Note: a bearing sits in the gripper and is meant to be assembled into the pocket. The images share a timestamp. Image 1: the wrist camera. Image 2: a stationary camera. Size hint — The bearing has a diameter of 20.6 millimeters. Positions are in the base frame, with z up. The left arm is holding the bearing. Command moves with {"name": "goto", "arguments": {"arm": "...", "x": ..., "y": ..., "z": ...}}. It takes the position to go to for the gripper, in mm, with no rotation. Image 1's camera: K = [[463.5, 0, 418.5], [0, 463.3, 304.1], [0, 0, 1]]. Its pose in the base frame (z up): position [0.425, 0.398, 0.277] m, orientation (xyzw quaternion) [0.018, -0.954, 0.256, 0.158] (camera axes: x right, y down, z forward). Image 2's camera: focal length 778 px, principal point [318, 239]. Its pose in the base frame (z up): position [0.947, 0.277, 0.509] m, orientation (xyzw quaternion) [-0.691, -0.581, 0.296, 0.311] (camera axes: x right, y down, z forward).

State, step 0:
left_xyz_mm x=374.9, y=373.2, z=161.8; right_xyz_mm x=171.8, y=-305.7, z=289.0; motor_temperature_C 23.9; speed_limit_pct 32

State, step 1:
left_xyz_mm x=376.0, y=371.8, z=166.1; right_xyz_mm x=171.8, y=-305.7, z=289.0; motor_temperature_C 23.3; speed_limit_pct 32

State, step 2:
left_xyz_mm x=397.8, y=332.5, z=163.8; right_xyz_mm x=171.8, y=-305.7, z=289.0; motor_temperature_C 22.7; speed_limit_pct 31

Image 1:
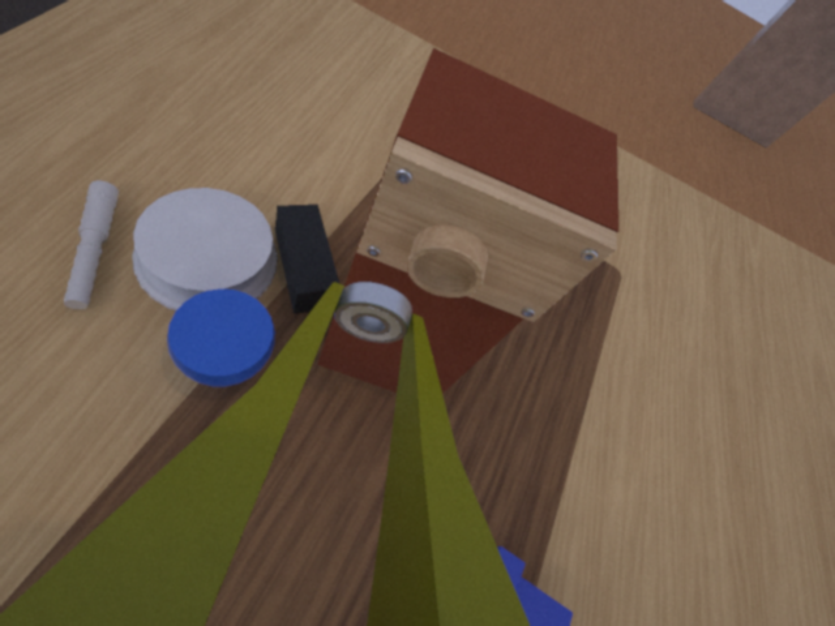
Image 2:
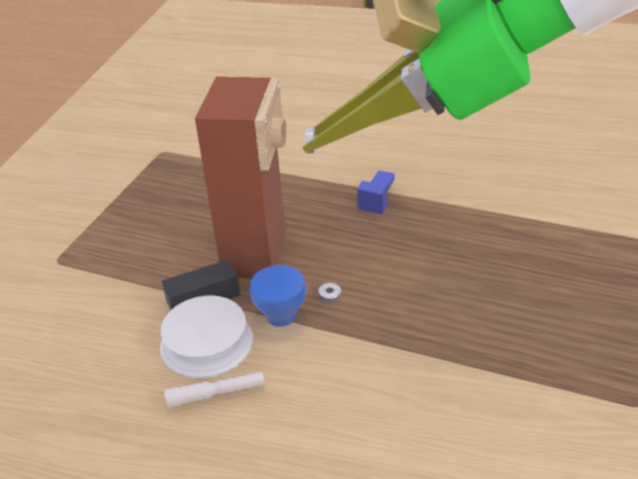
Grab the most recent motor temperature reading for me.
22.7 C

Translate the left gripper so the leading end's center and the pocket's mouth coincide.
{"name": "goto", "arguments": {"arm": "left", "x": 374.3, "y": 315.9, "z": 159.6}}
